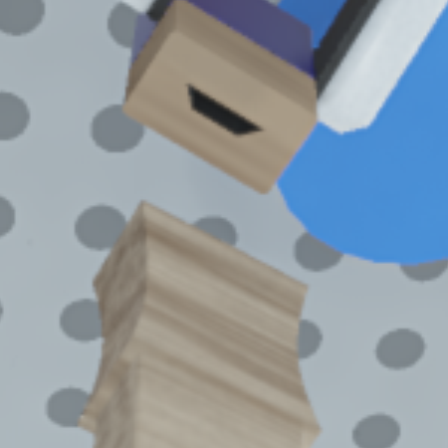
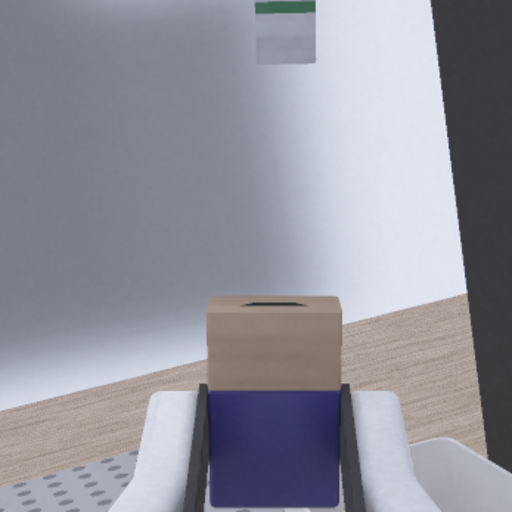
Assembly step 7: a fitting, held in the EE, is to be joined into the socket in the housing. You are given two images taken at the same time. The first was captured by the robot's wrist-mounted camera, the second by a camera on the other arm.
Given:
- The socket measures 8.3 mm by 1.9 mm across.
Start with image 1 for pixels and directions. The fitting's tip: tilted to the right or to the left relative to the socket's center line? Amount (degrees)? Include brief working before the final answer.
Tip at [200, 236]
20 mm back along its center line: [199, 361]
If it were straight, that would be at [194, 358]
The difference has a component of 5.6 px to the right
At about 14.45 px/mm, that's 5.6 / 14.45 = 0.4 mm
Its tail end leans asin(0.4 / 20) = 1° that way, so its tip points to the left
Answer: left, 1°

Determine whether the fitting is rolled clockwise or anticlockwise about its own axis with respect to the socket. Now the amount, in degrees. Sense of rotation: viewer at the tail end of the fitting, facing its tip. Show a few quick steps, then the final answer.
Across its tip, its midline runs from [165, 218] to [235, 254]
Matched to the socket, that would run from [166, 216] to [234, 255]
So it's rolled about 2° anticlockwise
Answer: anticlockwise, 2°

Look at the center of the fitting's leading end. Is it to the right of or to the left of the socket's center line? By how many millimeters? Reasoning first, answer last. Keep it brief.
Tip at [200, 236], socket at [220, 114]
Gap along the axis ≈ 26.9 mm
Pushed straight in, it lands at [207, 108]
Its miss has a component of 13.0 px to the left
Scale that way ≈ 11.26 px/mm
Offset = 13.0 / 11.26 = 1.2 mm
Answer: left, 1.2 mm

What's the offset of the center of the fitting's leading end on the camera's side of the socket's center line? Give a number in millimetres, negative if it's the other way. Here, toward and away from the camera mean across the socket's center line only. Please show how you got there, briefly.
Image 1: tip at [200, 236], socket at [220, 114]
Image 2: tip at [286, 64], socket at [274, 304]
Let g be the gap along the axis, d the offset away from image 1's camera, and s the offset to the right in image 1
s ≈ -1.2 mm
In image 1 it looks 9.4 mm out along the axis: 0.37 g + 0.93 d + 0.01 s = 9.4
In image 2 it looks 26.3 mm out along the axis: 0.98 g + 0.19 d - 0.11 s = 26.3
Solving: g = 26.8 mm, d = -0.5 mm
Answer: 0.5
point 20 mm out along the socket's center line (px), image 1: [216, 206]
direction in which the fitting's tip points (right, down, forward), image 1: [0.02, -0.52, 0.85]
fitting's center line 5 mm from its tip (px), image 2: [285, 16]
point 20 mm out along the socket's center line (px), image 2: [274, 129]
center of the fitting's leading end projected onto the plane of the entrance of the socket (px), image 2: [285, 304]
